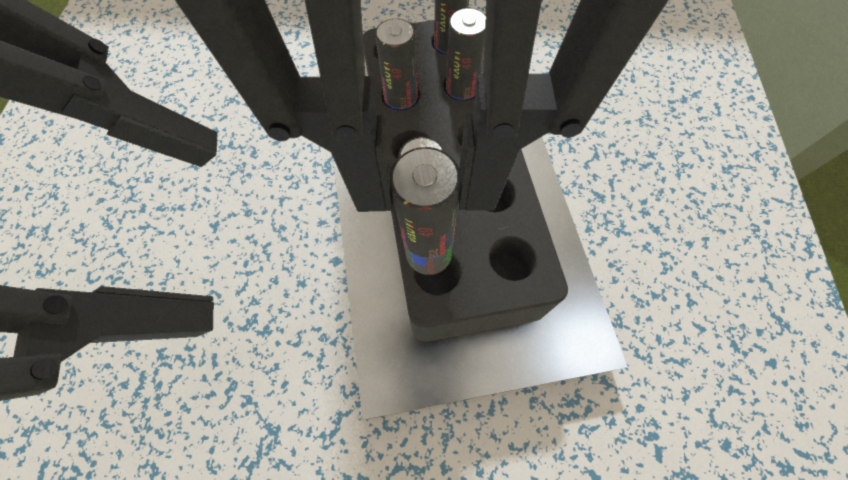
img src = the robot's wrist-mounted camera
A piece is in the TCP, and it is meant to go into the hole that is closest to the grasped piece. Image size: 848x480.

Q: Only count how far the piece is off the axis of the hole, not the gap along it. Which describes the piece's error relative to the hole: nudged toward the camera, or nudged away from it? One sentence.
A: It's nudged away from the camera.
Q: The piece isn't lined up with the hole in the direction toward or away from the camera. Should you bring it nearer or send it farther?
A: Nearer
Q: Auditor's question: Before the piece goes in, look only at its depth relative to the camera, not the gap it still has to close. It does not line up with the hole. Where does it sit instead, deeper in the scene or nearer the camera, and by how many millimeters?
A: Deeper in the scene, 1 mm
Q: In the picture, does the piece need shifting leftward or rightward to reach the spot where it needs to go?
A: It needs shifting rightward.
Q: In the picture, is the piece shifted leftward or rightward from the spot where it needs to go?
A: It's shifted leftward.
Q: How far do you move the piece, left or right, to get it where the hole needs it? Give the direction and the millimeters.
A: 4 mm right
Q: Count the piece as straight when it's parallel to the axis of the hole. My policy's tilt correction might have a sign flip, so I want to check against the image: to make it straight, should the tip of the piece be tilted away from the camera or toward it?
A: The tip should be tilted toward the camera.
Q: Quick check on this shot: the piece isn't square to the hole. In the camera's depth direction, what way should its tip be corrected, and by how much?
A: Toward the camera, 3°
